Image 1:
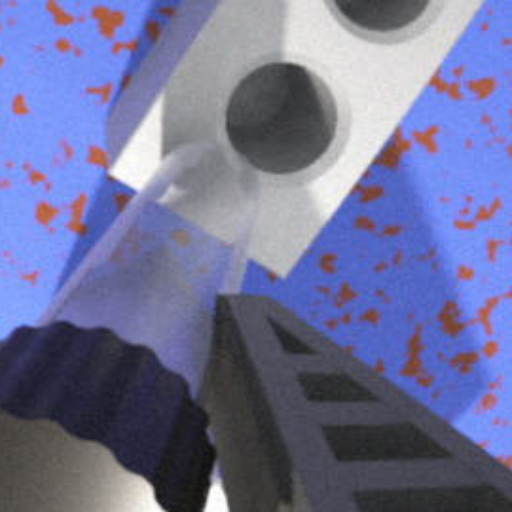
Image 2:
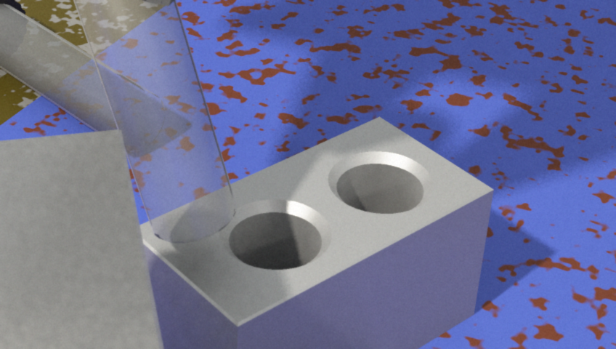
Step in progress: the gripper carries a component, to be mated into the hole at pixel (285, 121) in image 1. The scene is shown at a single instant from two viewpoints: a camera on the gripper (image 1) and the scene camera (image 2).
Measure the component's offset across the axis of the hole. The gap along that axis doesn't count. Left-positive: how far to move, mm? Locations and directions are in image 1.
-13.6 mm
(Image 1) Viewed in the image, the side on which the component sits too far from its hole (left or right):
Left
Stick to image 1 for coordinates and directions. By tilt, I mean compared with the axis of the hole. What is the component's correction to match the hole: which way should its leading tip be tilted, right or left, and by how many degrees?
Left, 16.1 degrees
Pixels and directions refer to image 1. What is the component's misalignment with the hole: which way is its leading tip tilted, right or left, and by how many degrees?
Right, 16.1 degrees
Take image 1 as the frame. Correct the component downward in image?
No
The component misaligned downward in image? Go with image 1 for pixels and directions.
Yes
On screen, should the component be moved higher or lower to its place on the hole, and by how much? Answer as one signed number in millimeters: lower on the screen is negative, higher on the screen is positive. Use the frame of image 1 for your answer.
+10.6 mm
